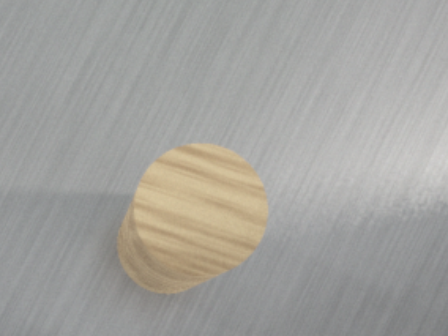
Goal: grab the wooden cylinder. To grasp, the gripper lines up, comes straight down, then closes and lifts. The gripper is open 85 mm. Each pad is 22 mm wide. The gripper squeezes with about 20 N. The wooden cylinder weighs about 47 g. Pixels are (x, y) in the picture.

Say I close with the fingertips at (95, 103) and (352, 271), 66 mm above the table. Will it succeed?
Yes.
